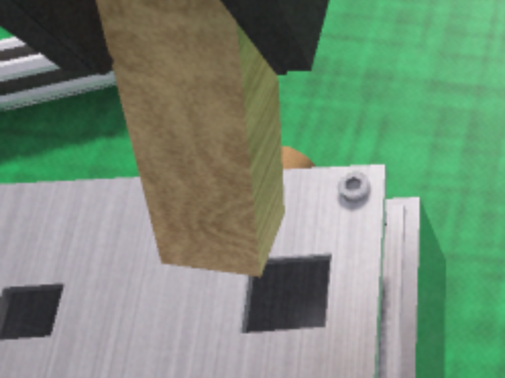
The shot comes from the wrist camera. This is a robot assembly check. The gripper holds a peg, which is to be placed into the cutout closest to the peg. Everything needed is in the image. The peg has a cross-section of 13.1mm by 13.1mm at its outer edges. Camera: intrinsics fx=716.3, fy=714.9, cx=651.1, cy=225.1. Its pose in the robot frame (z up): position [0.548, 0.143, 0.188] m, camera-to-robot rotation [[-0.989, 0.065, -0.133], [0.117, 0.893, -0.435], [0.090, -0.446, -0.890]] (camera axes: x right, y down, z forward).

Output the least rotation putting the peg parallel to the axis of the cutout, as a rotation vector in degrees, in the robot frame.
[-14, 16, 0]

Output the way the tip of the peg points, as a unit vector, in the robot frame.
[0.27, 0.24, -0.93]

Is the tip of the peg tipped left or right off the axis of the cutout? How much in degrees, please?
14° left

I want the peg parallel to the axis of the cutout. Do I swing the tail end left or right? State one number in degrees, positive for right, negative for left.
-14

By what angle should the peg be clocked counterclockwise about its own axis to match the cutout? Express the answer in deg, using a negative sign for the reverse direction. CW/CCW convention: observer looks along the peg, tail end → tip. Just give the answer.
7

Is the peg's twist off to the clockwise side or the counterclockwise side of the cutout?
clockwise

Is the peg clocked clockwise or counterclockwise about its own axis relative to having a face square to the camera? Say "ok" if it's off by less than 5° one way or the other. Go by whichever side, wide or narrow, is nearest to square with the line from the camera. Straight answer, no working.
Clockwise

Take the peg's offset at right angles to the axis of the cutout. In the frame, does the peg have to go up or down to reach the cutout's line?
It has to go up in the frame.

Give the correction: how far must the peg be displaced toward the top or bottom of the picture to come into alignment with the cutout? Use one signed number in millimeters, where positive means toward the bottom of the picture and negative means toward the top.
-1.2 mm

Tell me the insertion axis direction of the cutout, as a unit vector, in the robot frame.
[0.00, 0.00, -1.00]

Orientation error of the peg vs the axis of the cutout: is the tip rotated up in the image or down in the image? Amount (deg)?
16° down

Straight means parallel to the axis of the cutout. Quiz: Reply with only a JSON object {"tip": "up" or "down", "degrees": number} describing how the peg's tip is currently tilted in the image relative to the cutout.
{"tip": "down", "degrees": 16}

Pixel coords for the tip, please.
(226, 237)

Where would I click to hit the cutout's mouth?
(286, 292)

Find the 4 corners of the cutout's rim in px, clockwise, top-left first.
(250, 260), (330, 254), (323, 326), (240, 332)

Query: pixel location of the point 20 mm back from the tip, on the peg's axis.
(213, 142)

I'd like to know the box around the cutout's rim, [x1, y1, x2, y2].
[240, 254, 330, 332]

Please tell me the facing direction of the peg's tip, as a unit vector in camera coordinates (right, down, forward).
[-0.32, 0.65, 0.69]

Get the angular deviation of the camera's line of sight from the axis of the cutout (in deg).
30

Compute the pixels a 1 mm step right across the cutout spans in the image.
5.5

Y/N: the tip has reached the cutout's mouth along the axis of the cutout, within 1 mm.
No

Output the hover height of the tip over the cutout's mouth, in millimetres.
26.7

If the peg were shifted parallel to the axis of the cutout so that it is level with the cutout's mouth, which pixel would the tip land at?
(289, 298)

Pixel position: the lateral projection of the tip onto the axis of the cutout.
(223, 230)

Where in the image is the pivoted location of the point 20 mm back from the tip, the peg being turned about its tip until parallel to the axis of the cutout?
(158, 170)

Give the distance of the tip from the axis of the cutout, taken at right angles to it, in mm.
1.4
